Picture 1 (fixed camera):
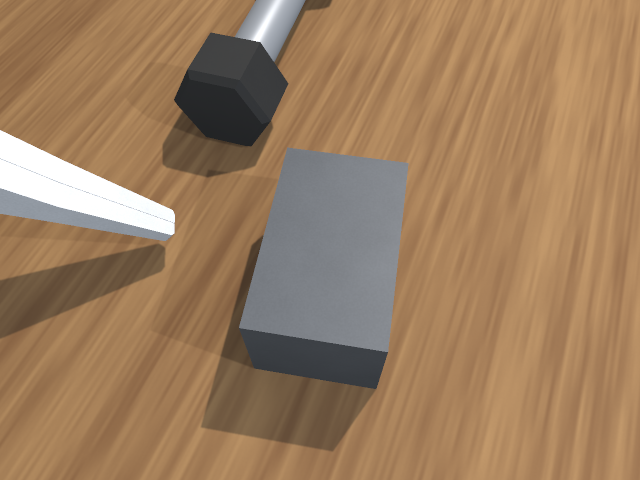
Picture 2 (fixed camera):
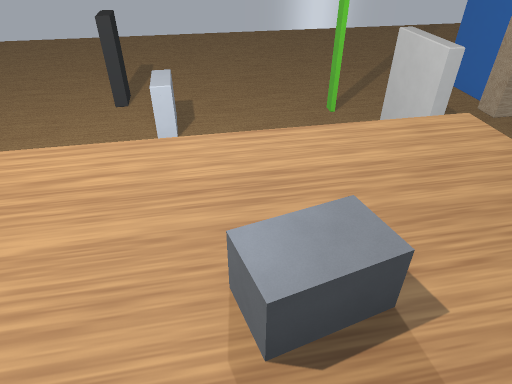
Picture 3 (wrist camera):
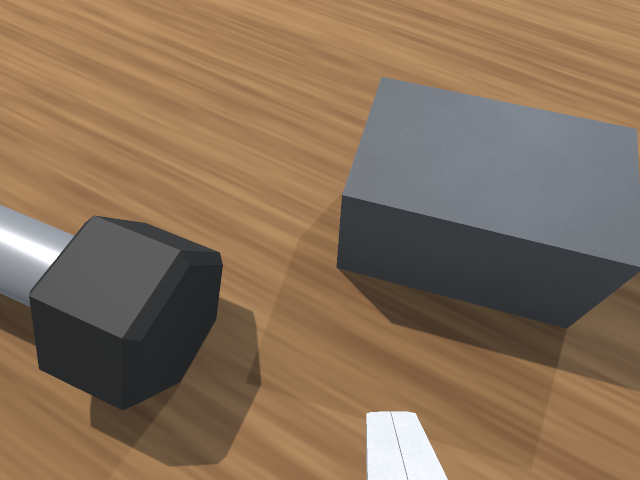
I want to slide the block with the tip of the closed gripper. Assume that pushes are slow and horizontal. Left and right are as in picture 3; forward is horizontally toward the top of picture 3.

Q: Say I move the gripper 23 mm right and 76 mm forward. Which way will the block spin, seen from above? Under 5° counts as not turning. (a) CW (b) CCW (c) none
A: a
